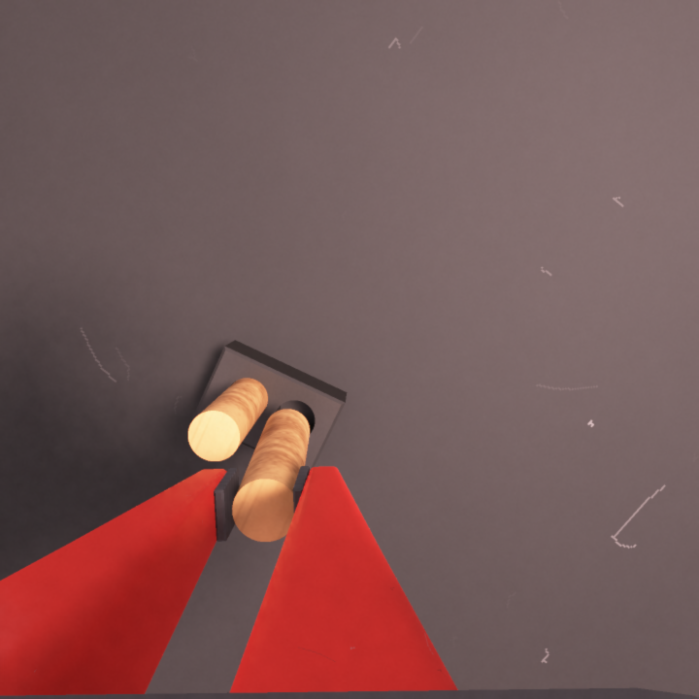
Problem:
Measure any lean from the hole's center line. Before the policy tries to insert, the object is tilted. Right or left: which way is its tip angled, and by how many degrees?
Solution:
Left, 3 degrees

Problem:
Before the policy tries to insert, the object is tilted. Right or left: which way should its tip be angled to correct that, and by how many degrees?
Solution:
Right, 3 degrees

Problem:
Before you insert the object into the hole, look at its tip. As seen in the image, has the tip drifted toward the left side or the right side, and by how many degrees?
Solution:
The left side, 3 degrees

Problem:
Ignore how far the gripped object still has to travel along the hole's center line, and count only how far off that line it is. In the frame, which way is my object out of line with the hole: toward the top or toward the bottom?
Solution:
top

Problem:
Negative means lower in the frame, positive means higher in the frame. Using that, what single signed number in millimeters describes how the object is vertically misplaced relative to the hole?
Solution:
+1.9 mm

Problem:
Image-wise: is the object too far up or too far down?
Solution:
Too far up
